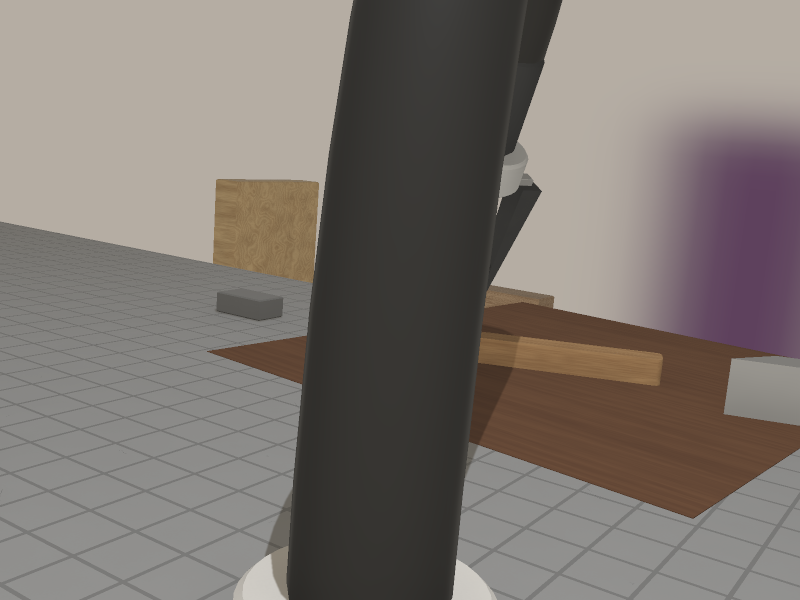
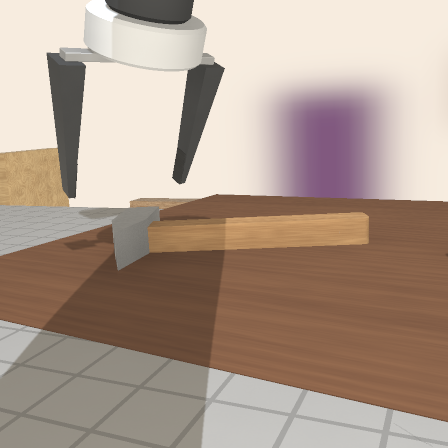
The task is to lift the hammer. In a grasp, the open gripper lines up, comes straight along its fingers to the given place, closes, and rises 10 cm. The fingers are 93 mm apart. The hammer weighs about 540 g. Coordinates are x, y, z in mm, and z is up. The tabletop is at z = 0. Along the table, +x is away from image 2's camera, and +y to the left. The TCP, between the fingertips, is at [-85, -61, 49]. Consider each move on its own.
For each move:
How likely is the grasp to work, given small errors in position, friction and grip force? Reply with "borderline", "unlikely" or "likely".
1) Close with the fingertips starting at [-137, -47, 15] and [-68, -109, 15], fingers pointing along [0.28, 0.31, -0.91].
borderline
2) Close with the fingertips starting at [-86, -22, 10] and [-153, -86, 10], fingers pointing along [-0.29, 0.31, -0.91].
likely
